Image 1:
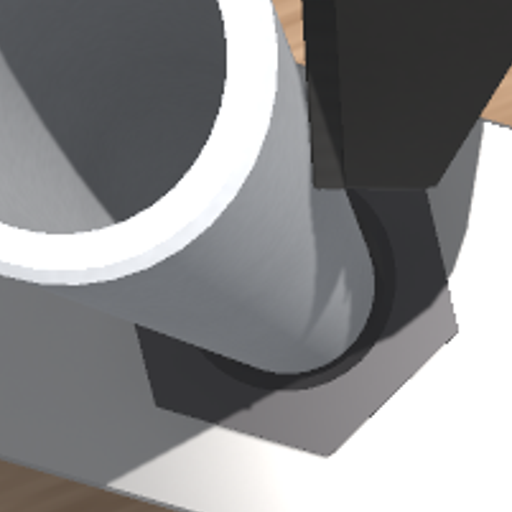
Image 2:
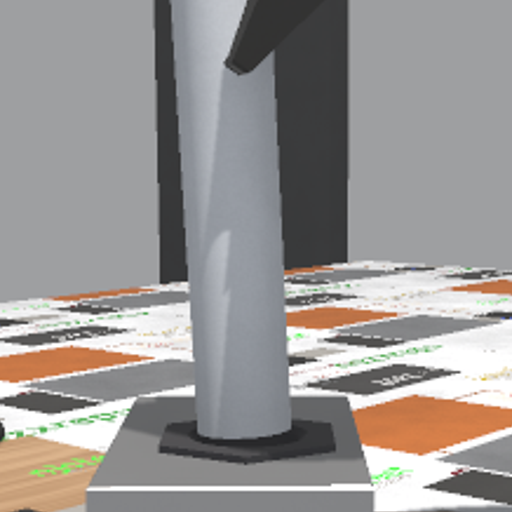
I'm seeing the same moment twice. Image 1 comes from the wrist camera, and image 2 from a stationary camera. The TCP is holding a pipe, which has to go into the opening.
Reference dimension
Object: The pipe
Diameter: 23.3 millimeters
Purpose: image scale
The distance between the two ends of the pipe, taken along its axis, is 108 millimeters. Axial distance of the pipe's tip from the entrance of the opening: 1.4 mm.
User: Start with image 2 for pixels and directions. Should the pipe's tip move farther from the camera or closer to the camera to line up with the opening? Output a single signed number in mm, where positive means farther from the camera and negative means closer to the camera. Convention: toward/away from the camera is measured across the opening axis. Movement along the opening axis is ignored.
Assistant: 0.7
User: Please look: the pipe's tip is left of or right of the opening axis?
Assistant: left
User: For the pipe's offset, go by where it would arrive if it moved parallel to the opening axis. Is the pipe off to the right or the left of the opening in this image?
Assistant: The left
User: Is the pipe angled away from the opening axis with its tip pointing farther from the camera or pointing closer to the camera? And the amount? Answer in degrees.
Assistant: 1 degree closer
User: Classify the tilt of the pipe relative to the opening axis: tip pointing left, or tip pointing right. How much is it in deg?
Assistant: 3 degrees right
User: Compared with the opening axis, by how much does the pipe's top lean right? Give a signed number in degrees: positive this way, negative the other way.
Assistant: -3
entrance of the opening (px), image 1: [284, 278]
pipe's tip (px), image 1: [287, 284]
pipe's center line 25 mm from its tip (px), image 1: [262, 260]
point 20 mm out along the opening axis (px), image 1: [270, 252]
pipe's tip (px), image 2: [244, 429]
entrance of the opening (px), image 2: [248, 433]
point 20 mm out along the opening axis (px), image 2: [247, 354]
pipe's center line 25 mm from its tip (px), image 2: [239, 328]
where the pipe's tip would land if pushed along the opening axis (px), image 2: [244, 434]
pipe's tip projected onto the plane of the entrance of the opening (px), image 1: [288, 286]
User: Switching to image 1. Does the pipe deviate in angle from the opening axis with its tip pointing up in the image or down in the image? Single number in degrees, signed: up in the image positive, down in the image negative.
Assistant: 2
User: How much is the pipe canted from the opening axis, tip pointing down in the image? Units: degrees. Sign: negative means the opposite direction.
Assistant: -2
